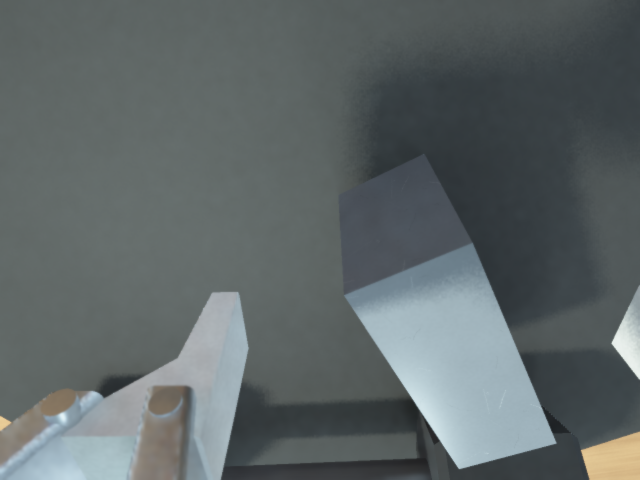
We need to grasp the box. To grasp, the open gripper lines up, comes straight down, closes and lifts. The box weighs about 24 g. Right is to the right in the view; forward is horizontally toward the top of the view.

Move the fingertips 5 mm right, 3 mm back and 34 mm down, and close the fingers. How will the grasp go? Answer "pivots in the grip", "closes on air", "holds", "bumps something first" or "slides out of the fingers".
holds
